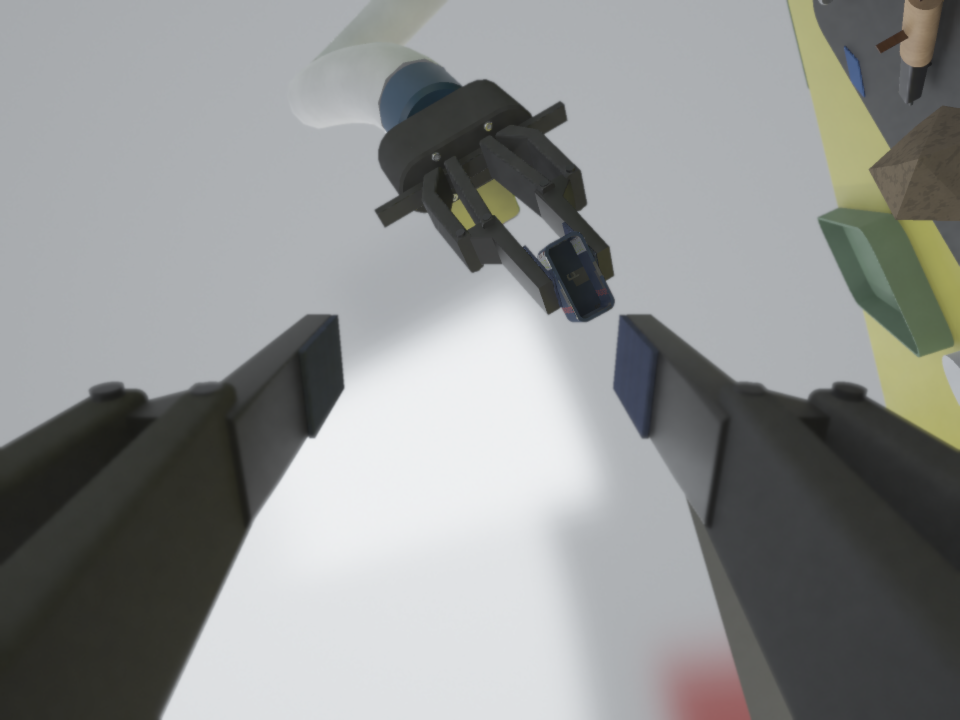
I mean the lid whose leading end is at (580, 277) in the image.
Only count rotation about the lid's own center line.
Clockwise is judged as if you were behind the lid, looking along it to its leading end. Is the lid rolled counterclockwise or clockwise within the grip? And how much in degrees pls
3° counterclockwise

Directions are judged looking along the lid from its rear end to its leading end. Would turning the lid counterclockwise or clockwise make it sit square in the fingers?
Clockwise

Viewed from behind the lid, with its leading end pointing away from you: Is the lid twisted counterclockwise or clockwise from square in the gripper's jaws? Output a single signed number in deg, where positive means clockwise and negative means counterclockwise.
-3
